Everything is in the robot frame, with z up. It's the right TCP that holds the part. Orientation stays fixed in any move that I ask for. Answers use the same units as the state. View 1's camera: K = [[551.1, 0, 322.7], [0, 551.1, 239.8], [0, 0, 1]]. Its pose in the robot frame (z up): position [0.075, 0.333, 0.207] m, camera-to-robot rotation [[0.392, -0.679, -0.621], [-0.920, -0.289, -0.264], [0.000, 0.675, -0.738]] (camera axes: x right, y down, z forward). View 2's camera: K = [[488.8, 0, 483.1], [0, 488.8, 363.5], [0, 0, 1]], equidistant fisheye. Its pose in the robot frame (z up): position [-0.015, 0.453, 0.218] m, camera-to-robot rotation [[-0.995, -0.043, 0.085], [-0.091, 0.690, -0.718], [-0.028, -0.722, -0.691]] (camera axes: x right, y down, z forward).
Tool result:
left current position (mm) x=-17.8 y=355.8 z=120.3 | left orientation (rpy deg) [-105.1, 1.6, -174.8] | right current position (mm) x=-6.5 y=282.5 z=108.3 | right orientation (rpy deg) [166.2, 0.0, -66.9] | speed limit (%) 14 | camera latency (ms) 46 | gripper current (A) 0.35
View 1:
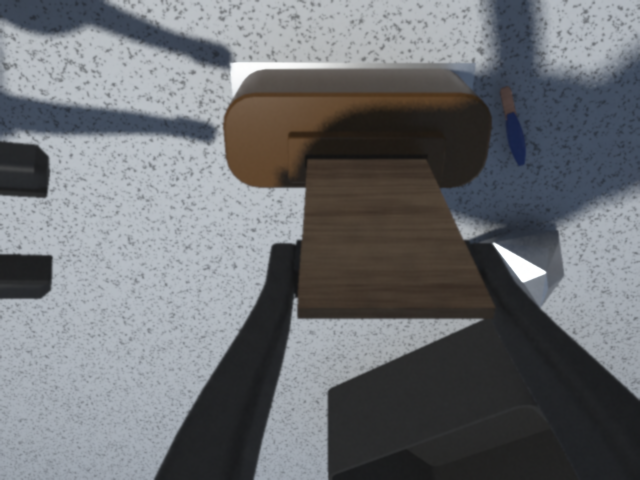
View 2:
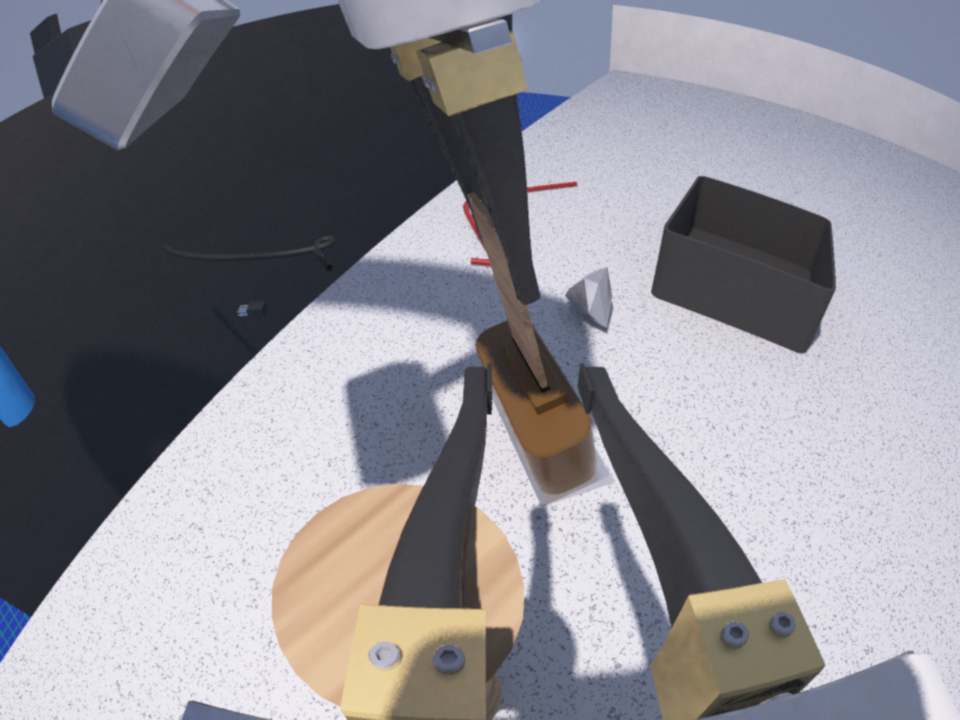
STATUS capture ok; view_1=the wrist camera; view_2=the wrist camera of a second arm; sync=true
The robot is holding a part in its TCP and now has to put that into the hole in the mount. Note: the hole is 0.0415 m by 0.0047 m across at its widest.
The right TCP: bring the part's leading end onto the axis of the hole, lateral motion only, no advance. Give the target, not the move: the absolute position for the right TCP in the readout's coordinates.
x=-6.5 y=282.5 z=108.3
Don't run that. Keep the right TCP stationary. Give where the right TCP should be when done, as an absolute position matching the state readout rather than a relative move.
x=-6.5 y=282.5 z=108.3
